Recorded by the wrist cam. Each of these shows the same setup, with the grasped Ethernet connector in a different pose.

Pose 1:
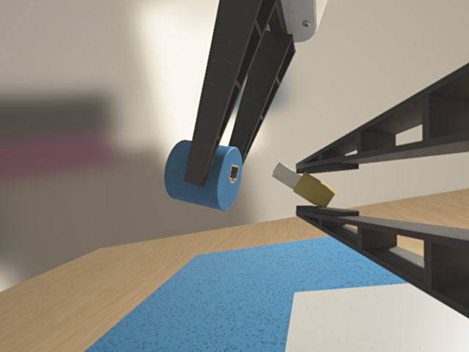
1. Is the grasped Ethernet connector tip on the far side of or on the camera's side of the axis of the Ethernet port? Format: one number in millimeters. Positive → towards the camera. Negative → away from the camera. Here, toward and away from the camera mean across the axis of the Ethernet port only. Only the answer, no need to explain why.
1.1
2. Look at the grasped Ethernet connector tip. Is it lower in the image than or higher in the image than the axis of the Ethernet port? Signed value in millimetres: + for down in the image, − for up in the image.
-7.0
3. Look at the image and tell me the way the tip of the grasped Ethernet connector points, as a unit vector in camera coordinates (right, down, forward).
[-0.79, -0.53, 0.30]

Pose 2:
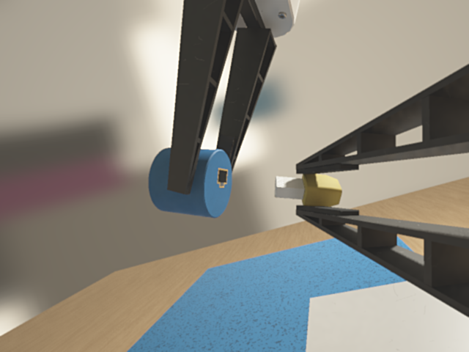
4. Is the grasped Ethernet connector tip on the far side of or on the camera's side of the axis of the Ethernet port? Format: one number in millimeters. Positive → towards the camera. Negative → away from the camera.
-5.6
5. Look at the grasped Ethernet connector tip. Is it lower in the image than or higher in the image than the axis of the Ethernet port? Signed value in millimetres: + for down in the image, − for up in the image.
3.3
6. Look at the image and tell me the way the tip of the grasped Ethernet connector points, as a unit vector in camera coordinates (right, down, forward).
[-0.99, -0.08, 0.06]

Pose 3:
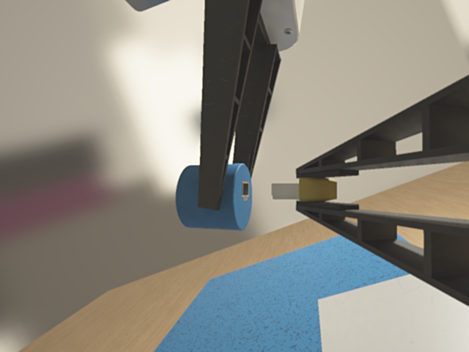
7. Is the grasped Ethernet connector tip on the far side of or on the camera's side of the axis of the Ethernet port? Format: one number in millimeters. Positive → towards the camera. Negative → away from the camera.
0.0
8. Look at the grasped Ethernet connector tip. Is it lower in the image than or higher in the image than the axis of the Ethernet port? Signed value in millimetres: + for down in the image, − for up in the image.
0.0
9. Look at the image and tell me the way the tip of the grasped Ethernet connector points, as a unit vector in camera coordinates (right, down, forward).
[-0.95, 0.00, 0.30]
